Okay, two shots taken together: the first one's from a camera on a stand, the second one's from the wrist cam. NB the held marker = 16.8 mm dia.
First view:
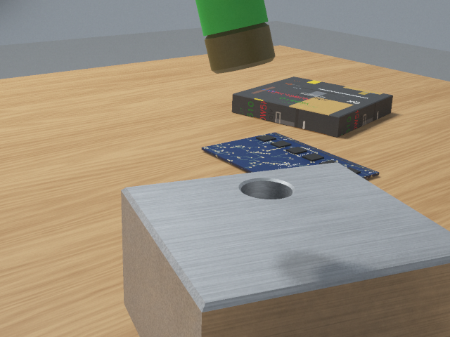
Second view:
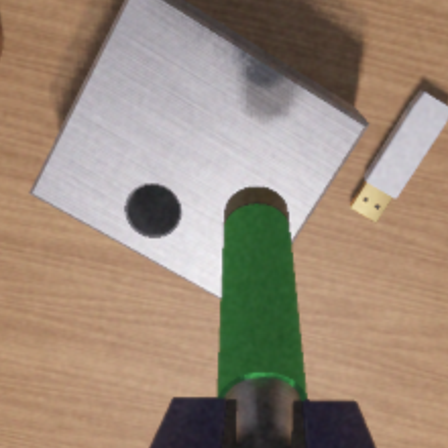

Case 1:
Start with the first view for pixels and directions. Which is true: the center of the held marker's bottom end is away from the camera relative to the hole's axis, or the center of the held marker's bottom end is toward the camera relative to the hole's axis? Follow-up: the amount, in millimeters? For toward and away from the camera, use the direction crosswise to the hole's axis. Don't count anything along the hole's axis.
toward, 36 mm
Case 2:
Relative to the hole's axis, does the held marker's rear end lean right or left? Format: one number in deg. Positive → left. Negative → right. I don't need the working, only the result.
15
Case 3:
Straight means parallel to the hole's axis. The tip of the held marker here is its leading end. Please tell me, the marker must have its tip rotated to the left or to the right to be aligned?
To the left.
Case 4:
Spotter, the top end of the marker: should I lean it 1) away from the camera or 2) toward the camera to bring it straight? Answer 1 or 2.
2
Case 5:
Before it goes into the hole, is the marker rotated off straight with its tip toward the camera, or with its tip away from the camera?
It's rotated with its tip toward the camera.
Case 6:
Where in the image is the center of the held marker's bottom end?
[244, 67]
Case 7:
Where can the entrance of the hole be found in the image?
[266, 188]
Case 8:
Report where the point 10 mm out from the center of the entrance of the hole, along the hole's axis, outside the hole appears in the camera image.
[268, 160]
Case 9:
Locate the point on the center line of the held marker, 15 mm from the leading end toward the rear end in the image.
[231, 8]
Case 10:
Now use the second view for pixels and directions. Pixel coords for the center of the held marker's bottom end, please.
[256, 212]
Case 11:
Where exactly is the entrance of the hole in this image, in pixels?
[153, 211]
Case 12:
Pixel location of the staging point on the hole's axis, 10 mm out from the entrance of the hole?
[148, 219]
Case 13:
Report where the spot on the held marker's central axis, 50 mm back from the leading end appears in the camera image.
[260, 341]
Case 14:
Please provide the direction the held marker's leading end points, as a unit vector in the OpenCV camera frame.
[-0.03, -0.59, 0.81]
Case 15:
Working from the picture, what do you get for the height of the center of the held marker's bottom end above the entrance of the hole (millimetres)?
48 mm
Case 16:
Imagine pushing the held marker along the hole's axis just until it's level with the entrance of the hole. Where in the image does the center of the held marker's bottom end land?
[259, 172]
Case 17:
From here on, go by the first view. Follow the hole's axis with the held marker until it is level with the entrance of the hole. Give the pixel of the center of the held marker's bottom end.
[236, 235]
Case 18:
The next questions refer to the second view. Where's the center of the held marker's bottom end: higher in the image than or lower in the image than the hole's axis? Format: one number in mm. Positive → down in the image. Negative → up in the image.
-13
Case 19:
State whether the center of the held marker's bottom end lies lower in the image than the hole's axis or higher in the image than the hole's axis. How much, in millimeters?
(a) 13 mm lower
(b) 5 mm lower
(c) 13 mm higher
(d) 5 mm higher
c
